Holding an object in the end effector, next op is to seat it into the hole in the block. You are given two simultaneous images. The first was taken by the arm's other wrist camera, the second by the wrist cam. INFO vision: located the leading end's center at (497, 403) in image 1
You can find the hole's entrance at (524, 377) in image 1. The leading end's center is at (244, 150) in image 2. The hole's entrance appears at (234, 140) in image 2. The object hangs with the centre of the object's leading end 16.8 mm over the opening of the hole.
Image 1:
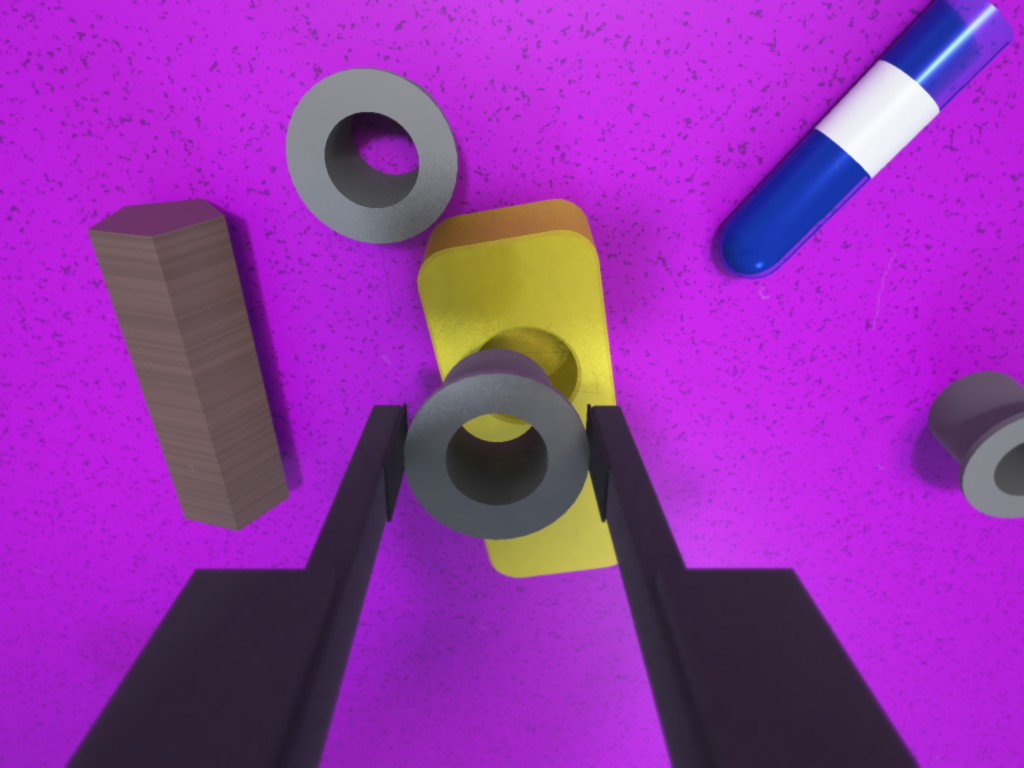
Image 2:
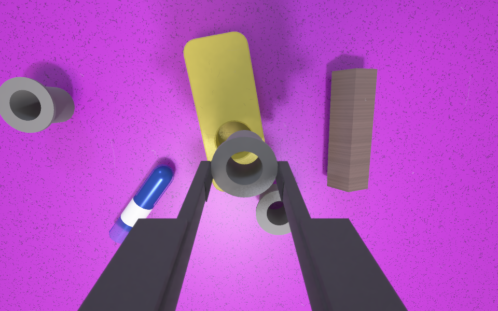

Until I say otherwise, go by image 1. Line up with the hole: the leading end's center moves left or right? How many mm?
6.3 mm right
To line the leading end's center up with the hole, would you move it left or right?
right
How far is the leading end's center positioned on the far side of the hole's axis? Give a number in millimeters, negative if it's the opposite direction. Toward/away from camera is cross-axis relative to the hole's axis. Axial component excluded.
-3.2
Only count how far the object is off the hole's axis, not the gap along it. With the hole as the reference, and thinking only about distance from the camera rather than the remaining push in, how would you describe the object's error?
Closer to the camera than the target
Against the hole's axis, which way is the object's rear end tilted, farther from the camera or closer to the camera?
closer
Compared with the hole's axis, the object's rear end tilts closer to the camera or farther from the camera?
closer
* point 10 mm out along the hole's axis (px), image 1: (525, 399)
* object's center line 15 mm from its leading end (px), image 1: (497, 432)
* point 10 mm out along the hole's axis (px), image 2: (234, 143)
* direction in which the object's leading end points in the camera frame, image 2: [-0.02, -0.37, 0.93]
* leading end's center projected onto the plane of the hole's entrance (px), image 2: (244, 145)
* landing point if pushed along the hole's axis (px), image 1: (498, 365)
